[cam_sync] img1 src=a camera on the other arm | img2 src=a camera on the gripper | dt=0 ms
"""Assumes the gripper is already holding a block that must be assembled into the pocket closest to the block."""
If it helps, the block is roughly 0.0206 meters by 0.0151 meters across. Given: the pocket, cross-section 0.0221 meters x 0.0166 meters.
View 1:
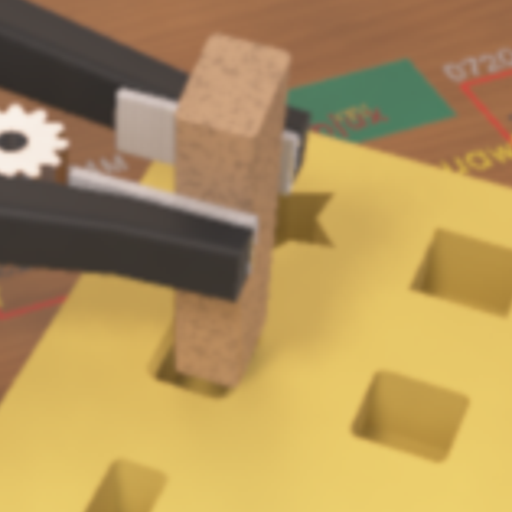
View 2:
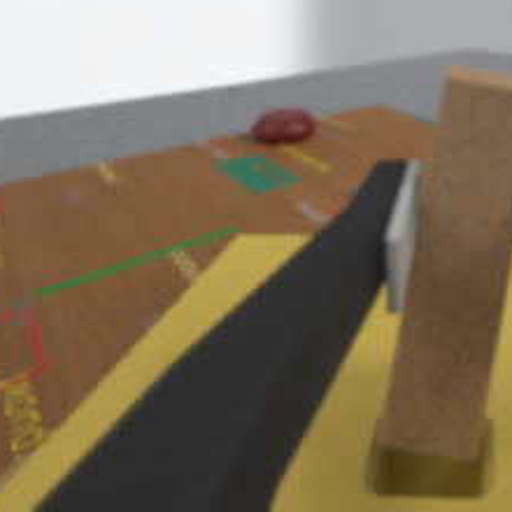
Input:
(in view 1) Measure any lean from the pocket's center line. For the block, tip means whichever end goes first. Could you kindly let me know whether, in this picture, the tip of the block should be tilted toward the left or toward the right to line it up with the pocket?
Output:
The tip should be tilted toward the left.
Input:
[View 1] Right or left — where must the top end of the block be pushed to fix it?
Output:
It must be pushed to the right.
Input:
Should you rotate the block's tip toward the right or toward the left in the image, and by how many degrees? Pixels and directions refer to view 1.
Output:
Toward the left, 2°
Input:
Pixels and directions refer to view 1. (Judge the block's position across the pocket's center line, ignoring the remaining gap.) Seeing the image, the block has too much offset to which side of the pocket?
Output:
The right
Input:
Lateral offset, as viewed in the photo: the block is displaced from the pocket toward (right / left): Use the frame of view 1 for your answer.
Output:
Right
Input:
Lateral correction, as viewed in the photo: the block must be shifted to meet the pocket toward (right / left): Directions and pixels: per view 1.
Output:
Left
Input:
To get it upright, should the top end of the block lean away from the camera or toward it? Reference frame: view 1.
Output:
away
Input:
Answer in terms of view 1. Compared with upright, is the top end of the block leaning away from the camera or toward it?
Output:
toward
